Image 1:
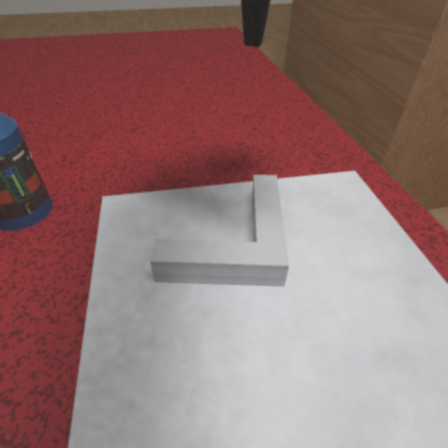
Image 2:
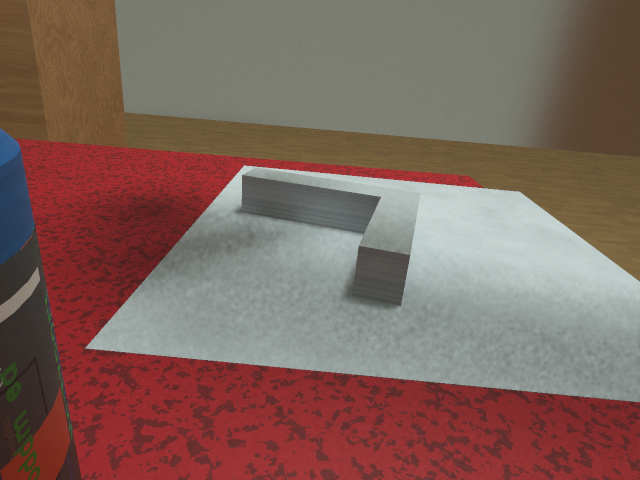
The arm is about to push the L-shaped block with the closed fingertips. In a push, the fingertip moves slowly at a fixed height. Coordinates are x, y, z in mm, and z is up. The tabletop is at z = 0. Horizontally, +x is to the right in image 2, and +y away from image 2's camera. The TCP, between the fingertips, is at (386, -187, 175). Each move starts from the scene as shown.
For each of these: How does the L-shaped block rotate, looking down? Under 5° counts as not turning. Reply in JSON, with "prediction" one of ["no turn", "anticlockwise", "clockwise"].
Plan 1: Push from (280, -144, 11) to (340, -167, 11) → {"prediction": "no turn"}
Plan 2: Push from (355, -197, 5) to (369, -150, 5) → {"prediction": "clockwise"}
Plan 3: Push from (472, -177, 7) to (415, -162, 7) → {"prediction": "anticlockwise"}
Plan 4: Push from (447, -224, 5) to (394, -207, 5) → {"prediction": "clockwise"}
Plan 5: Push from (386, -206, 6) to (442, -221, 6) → {"prediction": "anticlockwise"}
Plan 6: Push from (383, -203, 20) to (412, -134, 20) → {"prediction": "clockwise"}
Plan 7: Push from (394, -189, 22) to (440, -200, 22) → {"prediction": "no turn"}
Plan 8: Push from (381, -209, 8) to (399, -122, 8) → {"prediction": "clockwise"}
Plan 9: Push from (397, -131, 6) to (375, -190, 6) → {"prediction": "anticlockwise"}
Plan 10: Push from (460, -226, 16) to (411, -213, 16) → {"prediction": "clockwise"}
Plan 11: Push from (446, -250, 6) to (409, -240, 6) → {"prediction": "clockwise"}
